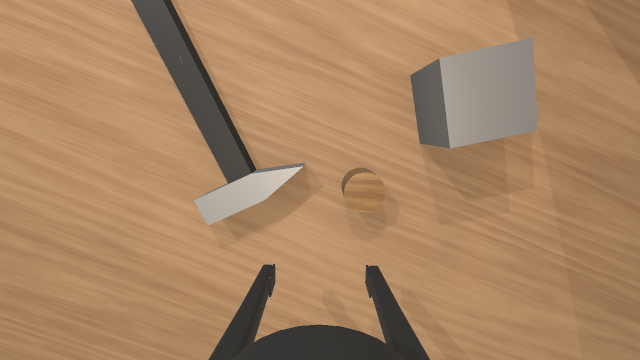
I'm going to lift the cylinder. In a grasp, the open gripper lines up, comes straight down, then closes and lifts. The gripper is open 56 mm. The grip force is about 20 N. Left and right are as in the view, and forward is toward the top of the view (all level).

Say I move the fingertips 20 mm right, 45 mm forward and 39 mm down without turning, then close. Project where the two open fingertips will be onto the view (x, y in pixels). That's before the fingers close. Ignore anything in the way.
(310, 189) and (386, 189)

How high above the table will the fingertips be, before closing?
13 mm

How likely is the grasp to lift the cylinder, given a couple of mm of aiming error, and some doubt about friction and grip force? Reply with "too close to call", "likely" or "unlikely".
likely
